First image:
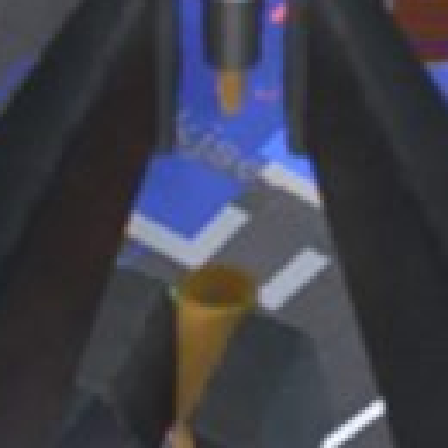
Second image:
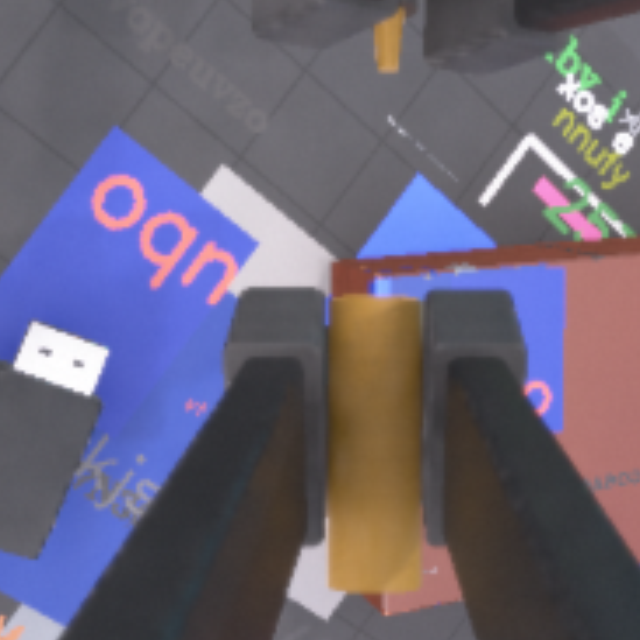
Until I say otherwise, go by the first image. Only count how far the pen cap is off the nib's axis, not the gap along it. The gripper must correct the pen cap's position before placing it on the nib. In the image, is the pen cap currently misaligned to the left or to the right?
To the left
